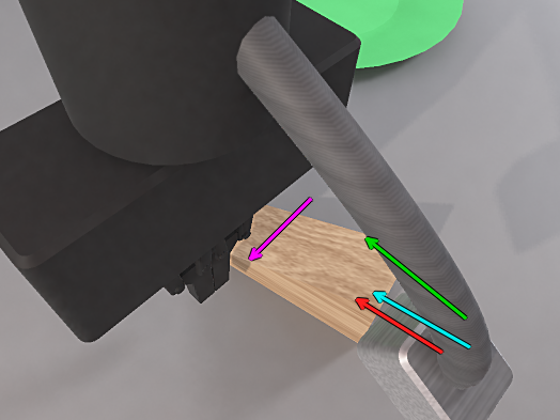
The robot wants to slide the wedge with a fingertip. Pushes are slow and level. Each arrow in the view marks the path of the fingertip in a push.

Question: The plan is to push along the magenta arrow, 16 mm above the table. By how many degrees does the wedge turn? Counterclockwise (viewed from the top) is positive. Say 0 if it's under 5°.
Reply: 44
